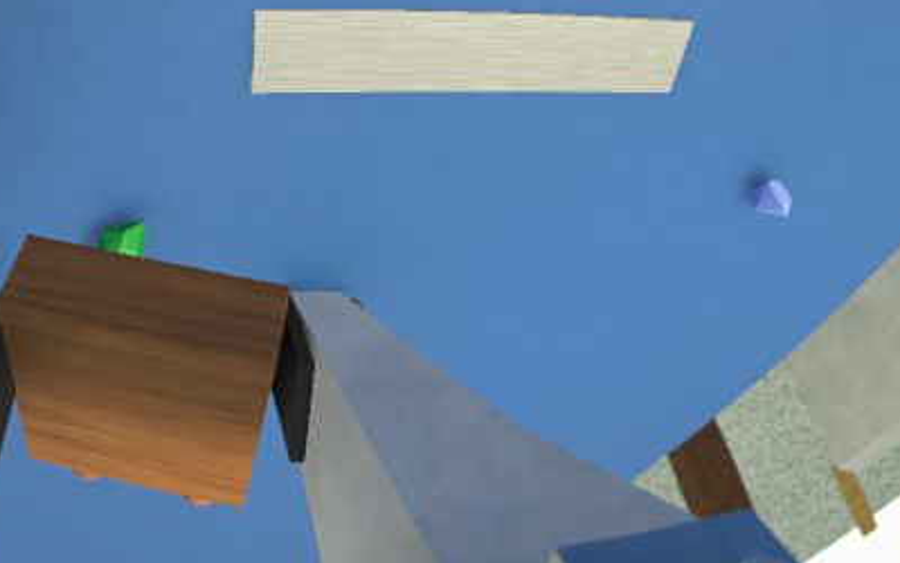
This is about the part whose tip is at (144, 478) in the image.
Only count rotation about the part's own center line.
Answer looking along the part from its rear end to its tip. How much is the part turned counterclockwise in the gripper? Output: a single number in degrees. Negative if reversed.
-15
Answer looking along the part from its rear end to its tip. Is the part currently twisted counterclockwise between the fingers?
No
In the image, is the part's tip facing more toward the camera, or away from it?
Away
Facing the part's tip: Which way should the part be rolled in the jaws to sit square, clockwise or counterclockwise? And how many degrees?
Clockwise, 15°
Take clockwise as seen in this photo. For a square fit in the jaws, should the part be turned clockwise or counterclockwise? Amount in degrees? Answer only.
Counterclockwise, 15°
